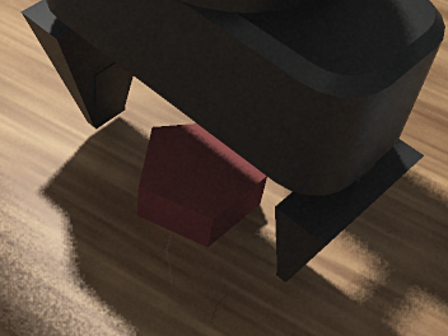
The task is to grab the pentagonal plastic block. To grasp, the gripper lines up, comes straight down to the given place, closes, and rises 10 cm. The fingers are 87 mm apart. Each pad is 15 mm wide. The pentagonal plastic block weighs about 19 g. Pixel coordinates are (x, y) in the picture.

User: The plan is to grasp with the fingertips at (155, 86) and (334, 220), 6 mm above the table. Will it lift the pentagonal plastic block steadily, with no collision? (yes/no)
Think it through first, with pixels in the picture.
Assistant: Way in: clear.
The fingers overlap it by 10 mm from their tips.
Width at the pads: 31 mm
Once gripped, the pads press on it about 20° from head-on.
Weight: about 19 g
Center of mass: (197, 179), 18 mm horizontally from the middle of where it's gripped
The pads can hold that.
Answer: yes
